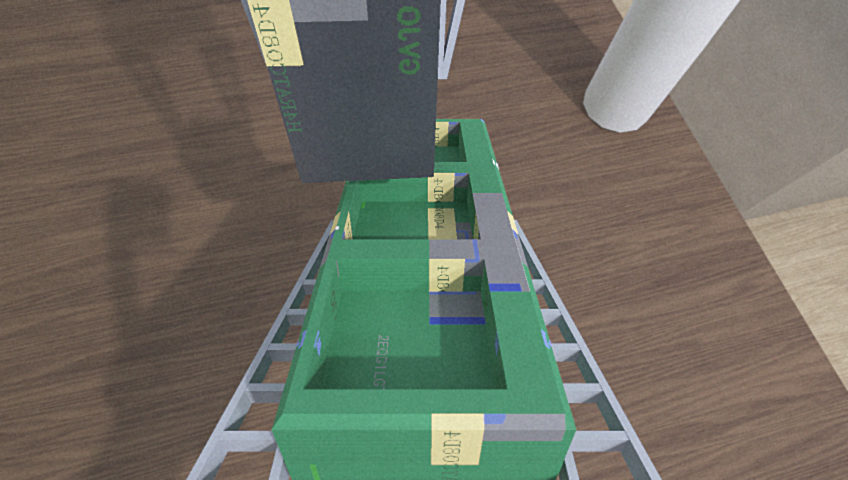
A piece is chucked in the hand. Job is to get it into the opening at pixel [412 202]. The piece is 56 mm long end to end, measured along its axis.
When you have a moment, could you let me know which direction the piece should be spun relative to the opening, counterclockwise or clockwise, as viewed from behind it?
Clockwise

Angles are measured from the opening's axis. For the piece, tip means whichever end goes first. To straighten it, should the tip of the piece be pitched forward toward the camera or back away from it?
The tip should be pitched forward toward the camera.

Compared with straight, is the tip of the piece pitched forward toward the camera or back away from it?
The tip is pitched back away from the camera.

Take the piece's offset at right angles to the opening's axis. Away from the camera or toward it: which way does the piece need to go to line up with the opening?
toward

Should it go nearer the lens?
Yes

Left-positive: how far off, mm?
13.1 mm
